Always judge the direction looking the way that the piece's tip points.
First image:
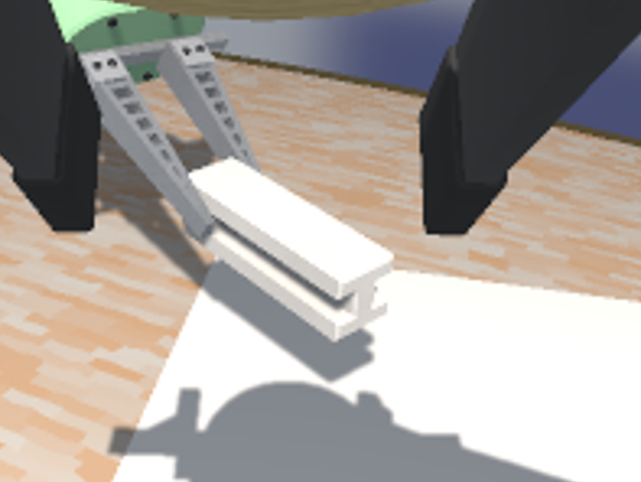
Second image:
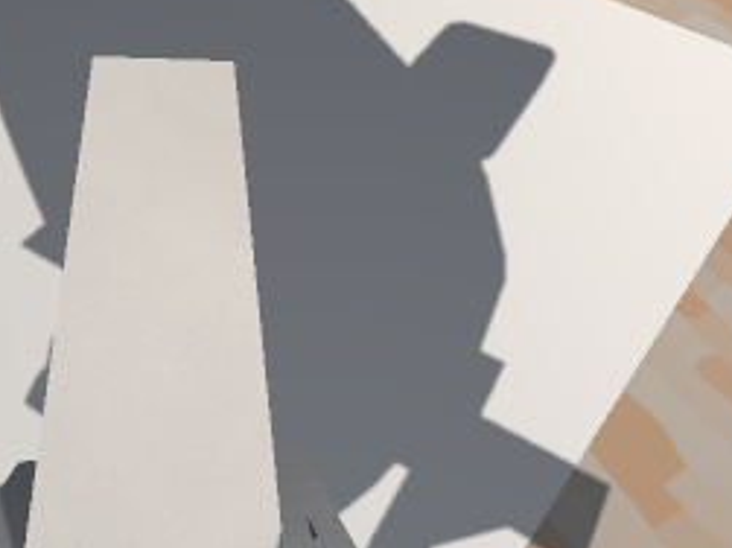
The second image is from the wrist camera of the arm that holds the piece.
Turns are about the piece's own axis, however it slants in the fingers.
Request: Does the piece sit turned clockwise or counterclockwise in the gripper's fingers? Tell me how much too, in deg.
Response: 6° clockwise
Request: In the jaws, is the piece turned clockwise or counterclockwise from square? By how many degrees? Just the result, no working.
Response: 6° clockwise
